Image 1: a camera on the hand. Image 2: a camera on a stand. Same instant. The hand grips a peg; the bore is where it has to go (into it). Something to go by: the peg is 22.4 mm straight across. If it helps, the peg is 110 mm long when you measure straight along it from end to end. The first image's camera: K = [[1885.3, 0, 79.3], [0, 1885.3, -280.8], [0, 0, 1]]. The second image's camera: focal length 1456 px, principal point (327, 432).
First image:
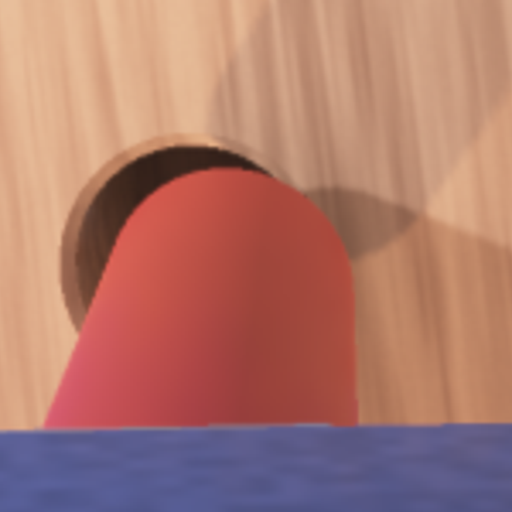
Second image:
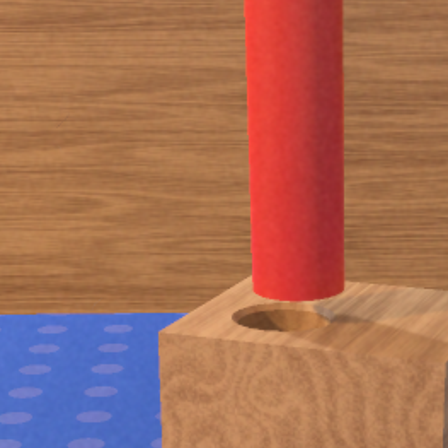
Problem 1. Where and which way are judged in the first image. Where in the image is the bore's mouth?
(193, 269)

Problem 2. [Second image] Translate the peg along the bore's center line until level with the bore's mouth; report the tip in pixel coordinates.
(298, 318)

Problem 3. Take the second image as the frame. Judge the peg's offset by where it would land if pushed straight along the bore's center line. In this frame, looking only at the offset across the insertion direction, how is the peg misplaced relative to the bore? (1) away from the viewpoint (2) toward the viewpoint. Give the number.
2

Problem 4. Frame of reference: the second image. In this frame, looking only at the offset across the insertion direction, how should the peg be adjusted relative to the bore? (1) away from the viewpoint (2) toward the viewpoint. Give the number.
1

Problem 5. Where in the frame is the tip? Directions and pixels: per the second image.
(298, 288)

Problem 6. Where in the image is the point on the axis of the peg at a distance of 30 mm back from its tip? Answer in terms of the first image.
(208, 415)

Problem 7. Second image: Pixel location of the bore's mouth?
(284, 316)

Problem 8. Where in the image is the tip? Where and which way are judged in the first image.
(230, 291)

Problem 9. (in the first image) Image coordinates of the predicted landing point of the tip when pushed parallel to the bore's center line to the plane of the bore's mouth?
(234, 268)

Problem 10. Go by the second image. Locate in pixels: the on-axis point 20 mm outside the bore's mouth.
(283, 236)

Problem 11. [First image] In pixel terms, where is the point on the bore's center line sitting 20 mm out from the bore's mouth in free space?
(176, 332)

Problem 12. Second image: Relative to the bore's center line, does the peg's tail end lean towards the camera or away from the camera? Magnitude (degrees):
Towards, 1.7 degrees

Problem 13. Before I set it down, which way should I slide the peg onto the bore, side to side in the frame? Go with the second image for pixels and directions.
Left

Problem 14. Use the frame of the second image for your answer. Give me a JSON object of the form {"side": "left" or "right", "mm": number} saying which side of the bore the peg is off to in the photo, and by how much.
{"side": "right", "mm": 3.6}

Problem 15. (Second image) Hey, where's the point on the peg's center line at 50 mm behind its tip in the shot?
(295, 78)

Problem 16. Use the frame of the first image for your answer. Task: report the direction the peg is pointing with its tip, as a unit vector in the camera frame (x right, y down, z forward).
[0.13, -0.01, 0.99]

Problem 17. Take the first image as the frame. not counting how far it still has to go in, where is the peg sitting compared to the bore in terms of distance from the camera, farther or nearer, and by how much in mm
nearer, 1.1 mm

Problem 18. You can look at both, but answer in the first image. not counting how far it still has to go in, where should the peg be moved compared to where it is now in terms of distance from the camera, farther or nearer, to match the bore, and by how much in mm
farther, 1.1 mm
